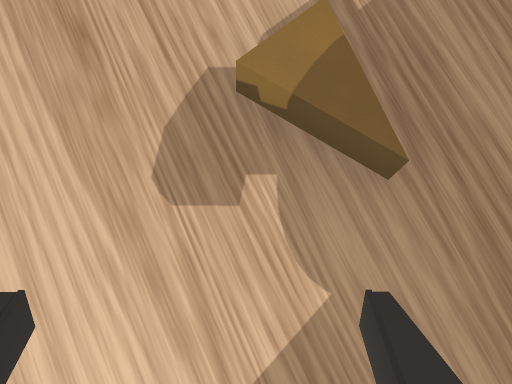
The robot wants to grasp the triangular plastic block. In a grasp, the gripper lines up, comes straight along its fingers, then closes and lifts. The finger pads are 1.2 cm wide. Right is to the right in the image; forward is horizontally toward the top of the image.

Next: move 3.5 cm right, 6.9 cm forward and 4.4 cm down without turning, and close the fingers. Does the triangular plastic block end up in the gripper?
Yes
